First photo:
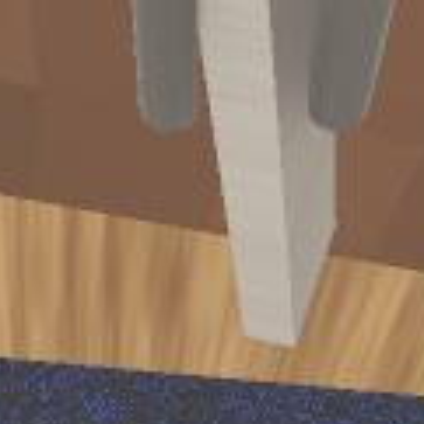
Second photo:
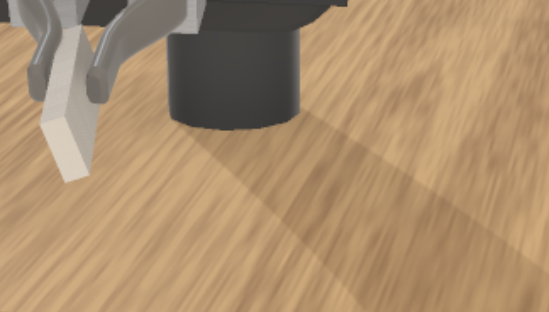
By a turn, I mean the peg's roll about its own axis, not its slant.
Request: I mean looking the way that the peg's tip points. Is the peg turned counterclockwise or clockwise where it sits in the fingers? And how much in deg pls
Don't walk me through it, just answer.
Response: Clockwise, 18 degrees

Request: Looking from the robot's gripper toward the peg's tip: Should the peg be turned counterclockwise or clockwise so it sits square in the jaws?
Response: Counterclockwise

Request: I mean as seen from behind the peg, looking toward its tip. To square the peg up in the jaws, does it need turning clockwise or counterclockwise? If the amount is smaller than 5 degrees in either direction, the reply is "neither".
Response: Counterclockwise

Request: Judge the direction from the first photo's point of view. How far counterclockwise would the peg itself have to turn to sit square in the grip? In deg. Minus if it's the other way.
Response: 18
